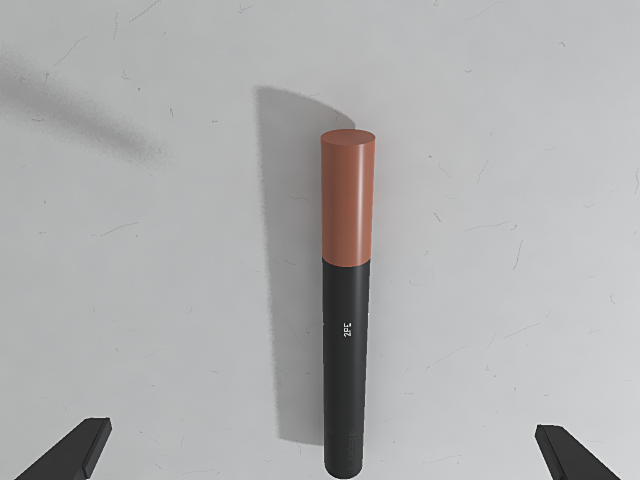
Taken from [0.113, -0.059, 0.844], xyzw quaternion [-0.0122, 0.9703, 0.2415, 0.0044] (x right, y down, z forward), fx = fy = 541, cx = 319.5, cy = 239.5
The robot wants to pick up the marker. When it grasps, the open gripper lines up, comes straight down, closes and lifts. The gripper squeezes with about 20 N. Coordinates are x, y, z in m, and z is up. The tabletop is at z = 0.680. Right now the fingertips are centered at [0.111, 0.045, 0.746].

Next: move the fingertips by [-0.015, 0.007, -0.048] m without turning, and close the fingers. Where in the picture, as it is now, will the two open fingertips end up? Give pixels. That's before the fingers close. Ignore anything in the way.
[209, 329] and [527, 334]

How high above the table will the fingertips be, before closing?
0.018 m

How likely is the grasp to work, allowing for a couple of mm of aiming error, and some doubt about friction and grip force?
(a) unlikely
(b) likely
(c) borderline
a

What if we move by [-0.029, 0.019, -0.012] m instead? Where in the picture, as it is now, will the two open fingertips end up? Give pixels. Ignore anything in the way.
[238, 440] and [609, 446]
